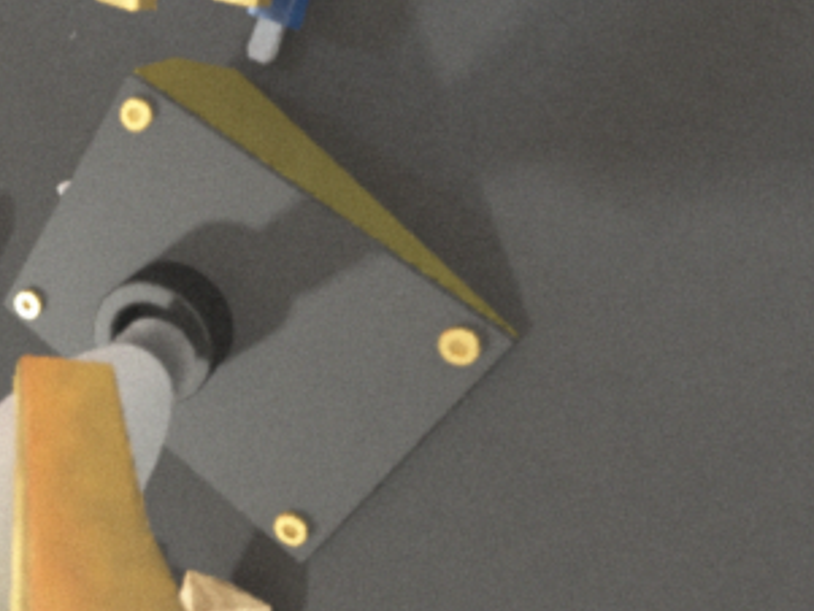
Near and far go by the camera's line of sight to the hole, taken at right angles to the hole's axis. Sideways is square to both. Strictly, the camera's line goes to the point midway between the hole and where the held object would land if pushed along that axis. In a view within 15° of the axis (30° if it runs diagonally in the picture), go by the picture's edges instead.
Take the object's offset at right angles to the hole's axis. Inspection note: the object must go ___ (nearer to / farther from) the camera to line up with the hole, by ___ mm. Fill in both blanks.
Farther from, 3.7 mm
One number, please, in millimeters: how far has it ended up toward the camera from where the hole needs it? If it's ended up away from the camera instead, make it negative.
+3.7 mm
